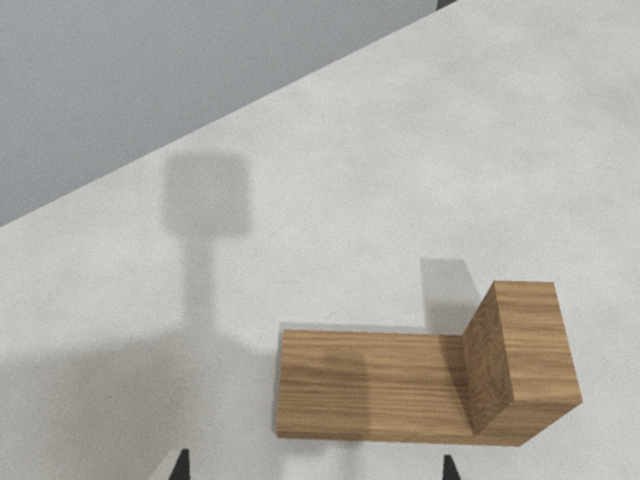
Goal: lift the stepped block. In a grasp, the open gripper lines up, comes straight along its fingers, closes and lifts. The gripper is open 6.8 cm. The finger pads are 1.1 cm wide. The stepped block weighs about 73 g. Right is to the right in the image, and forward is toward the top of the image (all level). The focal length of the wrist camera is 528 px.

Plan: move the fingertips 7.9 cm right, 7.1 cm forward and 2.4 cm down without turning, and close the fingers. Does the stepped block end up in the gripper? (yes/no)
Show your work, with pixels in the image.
Open fingertips: (432, 282) and (610, 285)
Their height above the table: 6.6 cm
Way in: clear.
The fingers overlap it by 0.5 cm from their tips.
Width at the pads: 2.2 cm
Once gripped, the pads press on it head-on.
Weight: about 73 g
Center of mass: (447, 376)
The pads can hold that.
Answer: yes

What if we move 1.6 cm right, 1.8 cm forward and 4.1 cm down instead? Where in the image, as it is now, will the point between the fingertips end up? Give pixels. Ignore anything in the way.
(362, 436)

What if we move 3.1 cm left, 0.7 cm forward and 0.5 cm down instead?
(208, 445)
